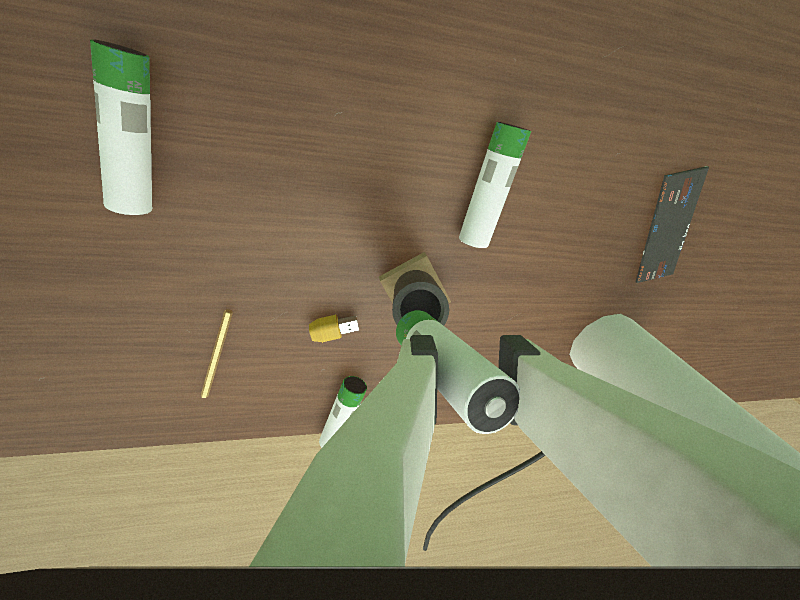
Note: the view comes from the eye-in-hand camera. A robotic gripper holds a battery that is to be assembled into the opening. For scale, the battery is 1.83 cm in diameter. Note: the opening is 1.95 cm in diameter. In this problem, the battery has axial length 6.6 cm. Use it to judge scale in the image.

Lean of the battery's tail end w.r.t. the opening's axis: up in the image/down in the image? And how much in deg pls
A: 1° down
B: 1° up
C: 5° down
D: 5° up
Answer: C
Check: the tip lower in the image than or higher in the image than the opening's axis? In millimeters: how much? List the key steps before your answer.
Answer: Tip at (415, 330), opening at (420, 310)
Gap along the axis ≈ 13.2 mm
Pushed straight in, it lands at (414, 322)
Its miss has a component of 12.6 px down in the image
Scale that way ≈ 2.05 px/mm
Offset = 12.6 / 2.05 = 6.1 mm
Final answer: lower, 6.1 mm
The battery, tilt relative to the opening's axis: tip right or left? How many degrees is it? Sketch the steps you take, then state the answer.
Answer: Tip at (415, 330)
50 mm back along its center line: (468, 381)
If it were straight, that would be at (421, 372)
The difference has a component of 48.2 px right
At about 3.19 px/mm, that's 48.2 / 3.19 = 15.1 mm
Its tail end leans asin(15.1 / 50) = 18° that way, so its tip points left
Final answer: left, 18°
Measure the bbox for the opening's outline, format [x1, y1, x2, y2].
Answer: [400, 290, 441, 329]
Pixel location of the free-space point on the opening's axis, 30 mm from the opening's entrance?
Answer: (424, 326)
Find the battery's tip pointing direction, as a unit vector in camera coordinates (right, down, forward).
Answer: [-0.30, -0.25, 0.92]
